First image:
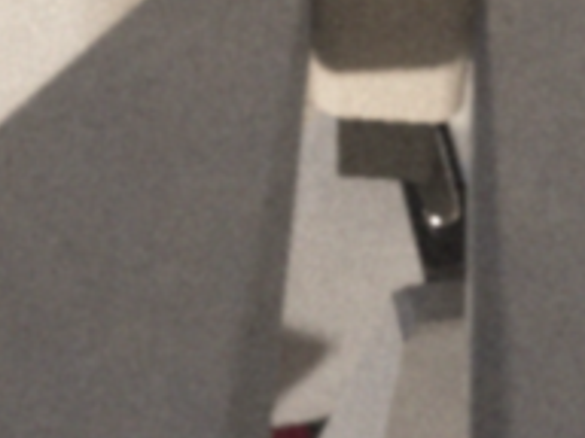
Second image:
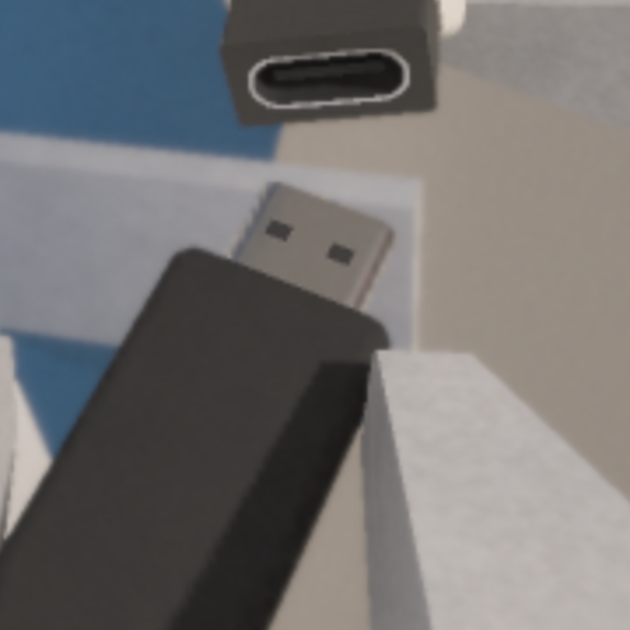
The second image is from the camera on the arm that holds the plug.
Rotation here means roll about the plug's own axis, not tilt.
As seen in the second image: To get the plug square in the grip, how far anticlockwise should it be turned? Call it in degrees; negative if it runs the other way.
-1
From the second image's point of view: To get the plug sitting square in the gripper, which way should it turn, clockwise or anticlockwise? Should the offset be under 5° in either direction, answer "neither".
neither
